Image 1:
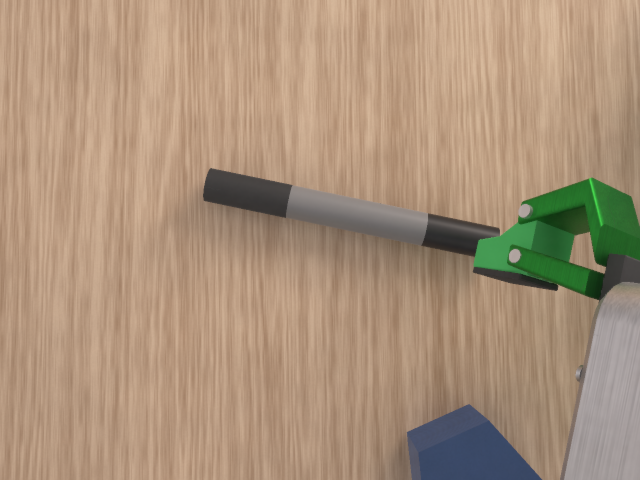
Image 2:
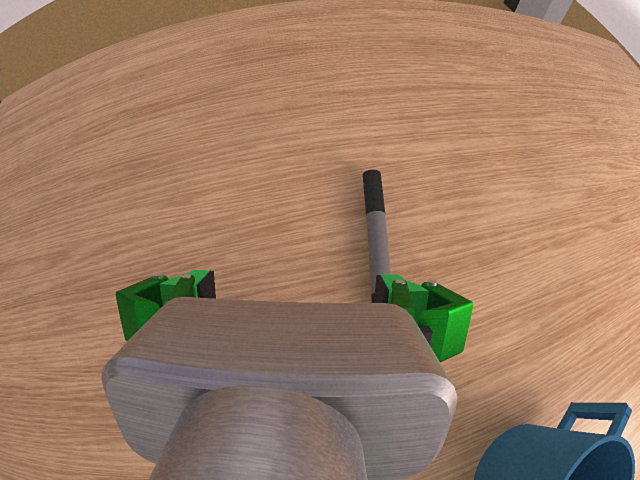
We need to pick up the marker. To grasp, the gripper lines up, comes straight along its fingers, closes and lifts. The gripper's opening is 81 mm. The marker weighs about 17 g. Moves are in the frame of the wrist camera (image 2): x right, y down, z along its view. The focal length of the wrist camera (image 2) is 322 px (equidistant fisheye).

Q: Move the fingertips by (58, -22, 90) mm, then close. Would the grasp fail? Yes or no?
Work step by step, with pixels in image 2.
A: Open fingertips: (326, 245) and (426, 247)
Their height above the table: 11 mm
Way in: clear.
The fingers overlap it by 14 mm from their tips.
Width at the pads: 15 mm
Once gripped, the pads press on it head-on.
Weight: about 17 g
Center of mass: (378, 249)
The pads can hold that.
Answer: No

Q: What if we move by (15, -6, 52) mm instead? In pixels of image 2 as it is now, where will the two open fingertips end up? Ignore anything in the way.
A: (261, 269) and (383, 271)

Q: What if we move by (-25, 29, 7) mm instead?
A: (180, 336) and (324, 344)

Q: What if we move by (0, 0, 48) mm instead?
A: (238, 278) and (362, 281)

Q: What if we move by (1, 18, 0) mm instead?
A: (219, 323) and (375, 328)

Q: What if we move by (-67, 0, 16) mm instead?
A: (125, 281) and (248, 288)

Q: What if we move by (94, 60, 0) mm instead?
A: (395, 397) and (517, 381)

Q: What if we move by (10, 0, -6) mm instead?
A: (231, 292) and (397, 295)
